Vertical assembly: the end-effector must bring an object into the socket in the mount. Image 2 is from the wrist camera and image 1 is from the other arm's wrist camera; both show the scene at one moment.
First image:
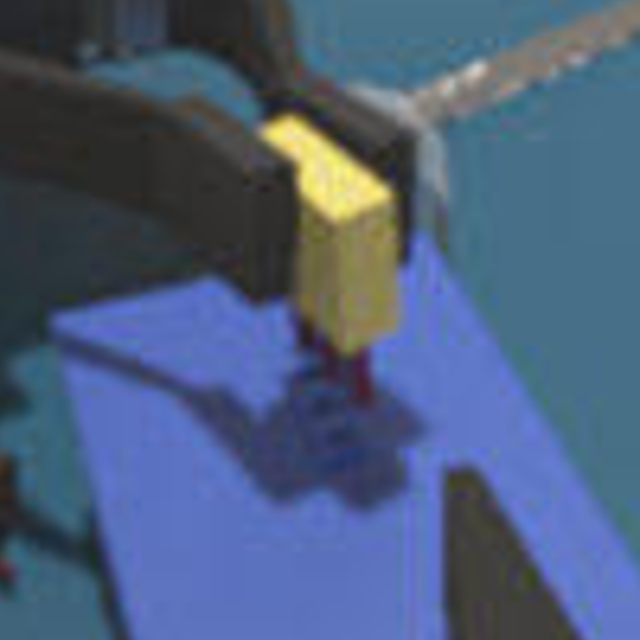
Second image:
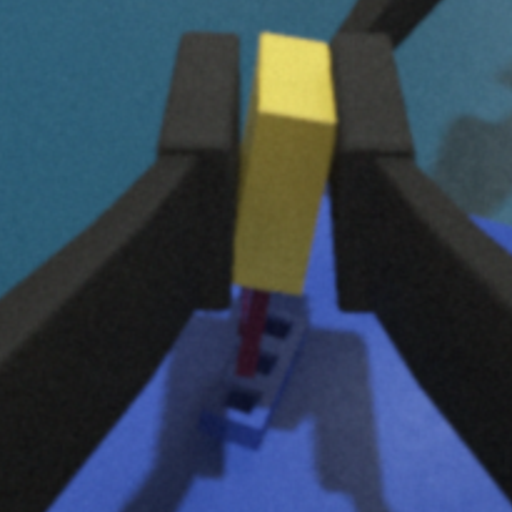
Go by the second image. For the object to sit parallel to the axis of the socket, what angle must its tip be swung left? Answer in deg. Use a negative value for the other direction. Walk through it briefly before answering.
Tip at (246, 332)
30 mm back along its center line: (286, 126)
If it were straight, that would be at (278, 128)
The difference has a component of 6.8 px right
At about 8.01 px/mm, that's 6.8 / 8.01 = 0.8 mm
Its upper end leans asin(0.8 / 30) = 2° that way, so its tip points left
=> -2
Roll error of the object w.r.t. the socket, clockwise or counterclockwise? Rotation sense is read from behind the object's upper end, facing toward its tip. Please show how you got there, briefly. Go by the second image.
Across its tip, its midline runs from (237, 330) to (255, 333)
Matched to the socket, that would run from (237, 329) to (254, 335)
So it's rolled about 16° counterclockwise
=> counterclockwise
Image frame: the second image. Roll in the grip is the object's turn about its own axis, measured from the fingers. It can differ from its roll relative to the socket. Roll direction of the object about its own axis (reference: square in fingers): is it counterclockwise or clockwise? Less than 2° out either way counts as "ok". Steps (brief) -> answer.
Across its tip, its midline runs from (237, 330) to (255, 333)
Square in the fingers, that would run from (237, 330) to (255, 333)
So it's rolled about 0°
=> ok
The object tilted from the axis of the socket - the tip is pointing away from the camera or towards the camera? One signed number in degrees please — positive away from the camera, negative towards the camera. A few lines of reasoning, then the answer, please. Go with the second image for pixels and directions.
Tip at (246, 332)
30 mm back along its center line: (286, 126)
If it were straight, that would be at (278, 128)
The difference has a component of 3.5 px away from the camera
At about 3.59 px/mm, that's 3.5 / 3.59 = 1.0 mm
Its upper end leans asin(1.0 / 30) = 2° that way, so its tip points towards the camera
=> -2
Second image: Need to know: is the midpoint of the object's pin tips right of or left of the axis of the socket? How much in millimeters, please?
left, 2.3 mm
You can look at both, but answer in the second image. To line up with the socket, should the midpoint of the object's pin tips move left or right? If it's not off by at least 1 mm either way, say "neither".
right
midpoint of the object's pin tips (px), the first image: (333, 375)
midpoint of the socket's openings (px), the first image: (322, 401)
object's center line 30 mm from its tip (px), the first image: (317, 209)
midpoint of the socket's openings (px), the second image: (259, 360)
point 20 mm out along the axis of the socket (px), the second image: (280, 230)
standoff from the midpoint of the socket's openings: 4.1 mm
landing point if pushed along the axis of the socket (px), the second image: (242, 357)
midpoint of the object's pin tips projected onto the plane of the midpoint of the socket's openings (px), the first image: (335, 396)
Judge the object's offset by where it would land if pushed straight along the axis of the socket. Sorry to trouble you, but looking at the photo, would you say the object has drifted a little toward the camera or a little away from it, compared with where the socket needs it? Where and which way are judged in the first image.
away
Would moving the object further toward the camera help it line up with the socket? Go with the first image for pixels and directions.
Yes
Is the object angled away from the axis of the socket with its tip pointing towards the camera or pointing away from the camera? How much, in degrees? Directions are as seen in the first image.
away, 2°
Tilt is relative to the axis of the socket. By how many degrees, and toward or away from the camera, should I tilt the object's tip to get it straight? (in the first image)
2 degrees, toward the camera.
